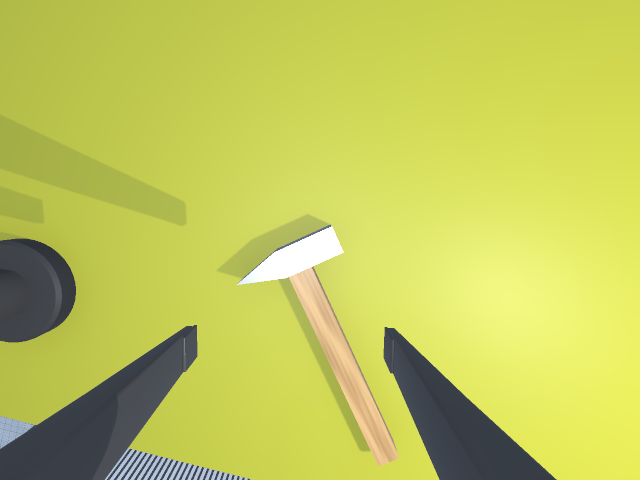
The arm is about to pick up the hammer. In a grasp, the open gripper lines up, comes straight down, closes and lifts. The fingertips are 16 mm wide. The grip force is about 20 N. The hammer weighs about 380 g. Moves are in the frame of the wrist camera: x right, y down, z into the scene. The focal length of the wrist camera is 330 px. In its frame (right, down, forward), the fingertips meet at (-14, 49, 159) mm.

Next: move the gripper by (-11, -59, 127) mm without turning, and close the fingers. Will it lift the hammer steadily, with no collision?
No

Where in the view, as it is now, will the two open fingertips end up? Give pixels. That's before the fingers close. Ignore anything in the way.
(239, 228) and (343, 229)

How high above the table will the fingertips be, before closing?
13 mm

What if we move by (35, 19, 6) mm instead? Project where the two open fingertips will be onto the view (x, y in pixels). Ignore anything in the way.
(272, 375) and (452, 377)

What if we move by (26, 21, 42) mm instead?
(265, 353) and (412, 354)
